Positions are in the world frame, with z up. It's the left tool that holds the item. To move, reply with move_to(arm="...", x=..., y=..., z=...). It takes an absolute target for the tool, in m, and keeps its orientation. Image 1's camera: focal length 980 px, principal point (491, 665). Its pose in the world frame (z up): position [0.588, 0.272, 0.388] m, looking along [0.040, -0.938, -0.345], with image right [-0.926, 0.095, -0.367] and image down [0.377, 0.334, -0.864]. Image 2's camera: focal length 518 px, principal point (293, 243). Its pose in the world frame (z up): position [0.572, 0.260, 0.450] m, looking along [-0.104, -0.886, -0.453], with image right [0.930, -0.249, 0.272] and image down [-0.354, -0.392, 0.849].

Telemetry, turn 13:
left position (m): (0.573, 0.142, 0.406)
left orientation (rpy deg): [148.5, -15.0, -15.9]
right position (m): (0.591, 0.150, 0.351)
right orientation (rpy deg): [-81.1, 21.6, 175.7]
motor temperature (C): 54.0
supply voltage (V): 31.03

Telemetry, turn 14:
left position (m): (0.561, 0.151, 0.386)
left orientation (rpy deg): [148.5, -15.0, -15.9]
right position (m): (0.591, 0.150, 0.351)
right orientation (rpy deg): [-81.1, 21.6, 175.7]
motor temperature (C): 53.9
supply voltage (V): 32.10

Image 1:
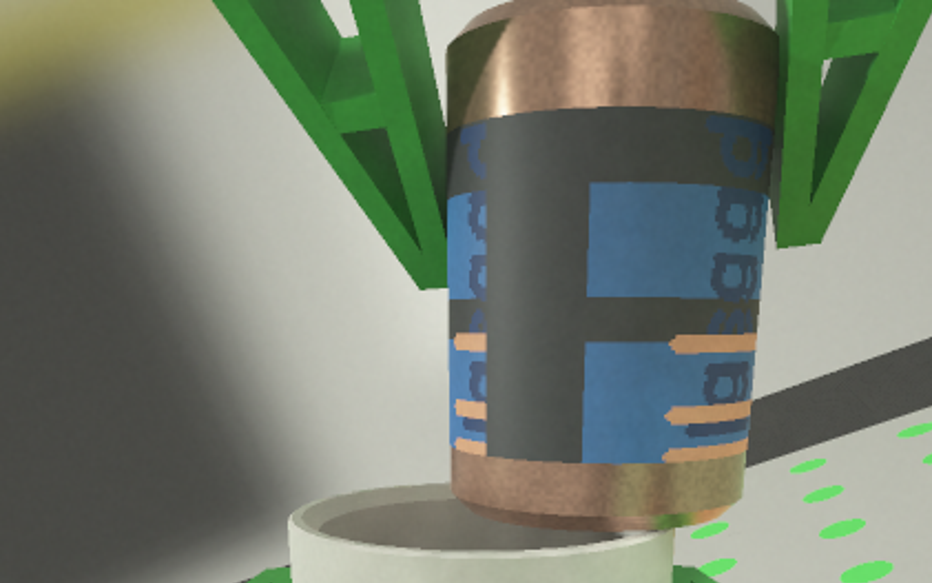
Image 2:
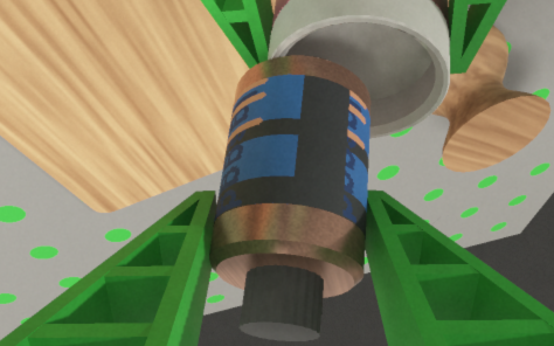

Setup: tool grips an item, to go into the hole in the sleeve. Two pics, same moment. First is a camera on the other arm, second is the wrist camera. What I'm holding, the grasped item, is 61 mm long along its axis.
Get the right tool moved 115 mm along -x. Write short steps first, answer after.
Now at (0.591, 0.150, 0.351)
Move by (-0.115, 0.000, 0.000)
x: 0.591 - 0.115 = 0.476
y: 0.150 + 0.000 = 0.150
z: 0.351 + 0.000 = 0.351
Final answer: move_to(arm="right", x=0.476, y=0.150, z=0.351)
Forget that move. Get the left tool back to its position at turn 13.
move_to(arm="left", x=0.573, y=0.142, z=0.406)
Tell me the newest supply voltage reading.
32.10 V
